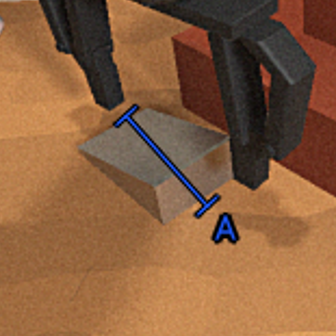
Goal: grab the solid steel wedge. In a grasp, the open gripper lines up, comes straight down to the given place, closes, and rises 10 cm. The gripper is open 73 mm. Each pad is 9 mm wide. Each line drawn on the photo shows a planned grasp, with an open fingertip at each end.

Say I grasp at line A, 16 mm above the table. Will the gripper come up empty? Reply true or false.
true
